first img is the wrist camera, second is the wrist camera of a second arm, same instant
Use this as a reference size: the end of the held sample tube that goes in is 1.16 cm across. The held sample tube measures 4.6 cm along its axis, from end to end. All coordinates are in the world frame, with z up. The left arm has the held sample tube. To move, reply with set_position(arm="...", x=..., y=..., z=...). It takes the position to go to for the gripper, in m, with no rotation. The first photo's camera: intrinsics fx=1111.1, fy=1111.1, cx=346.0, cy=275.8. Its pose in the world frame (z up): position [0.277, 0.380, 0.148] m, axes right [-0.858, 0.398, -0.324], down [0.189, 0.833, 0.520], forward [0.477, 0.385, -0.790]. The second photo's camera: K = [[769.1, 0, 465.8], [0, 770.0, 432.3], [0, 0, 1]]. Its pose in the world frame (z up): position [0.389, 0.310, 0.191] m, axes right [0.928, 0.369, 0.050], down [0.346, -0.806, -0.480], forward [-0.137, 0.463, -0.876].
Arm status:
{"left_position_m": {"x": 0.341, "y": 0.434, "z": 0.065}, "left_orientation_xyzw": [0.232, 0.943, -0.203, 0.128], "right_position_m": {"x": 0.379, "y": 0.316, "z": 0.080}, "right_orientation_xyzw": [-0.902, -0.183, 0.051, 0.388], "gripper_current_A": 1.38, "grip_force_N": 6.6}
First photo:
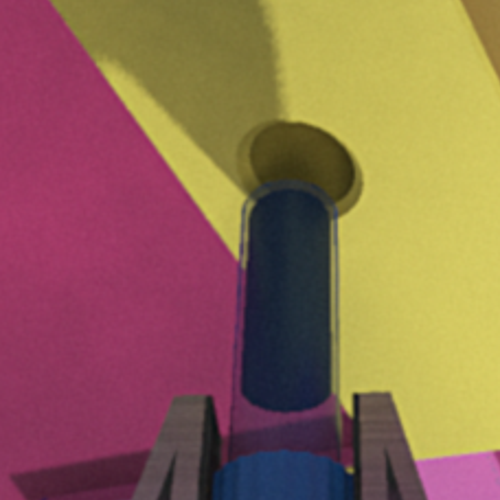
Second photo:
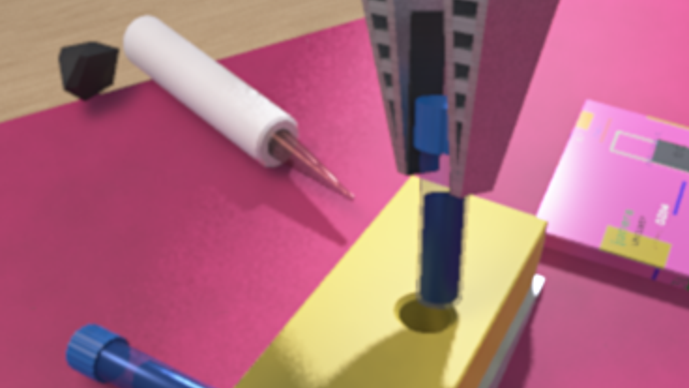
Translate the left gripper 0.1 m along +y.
set_position(arm="left", x=0.341, y=0.534, z=0.065)
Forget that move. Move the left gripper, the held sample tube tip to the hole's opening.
set_position(arm="left", x=0.339, y=0.431, z=0.063)
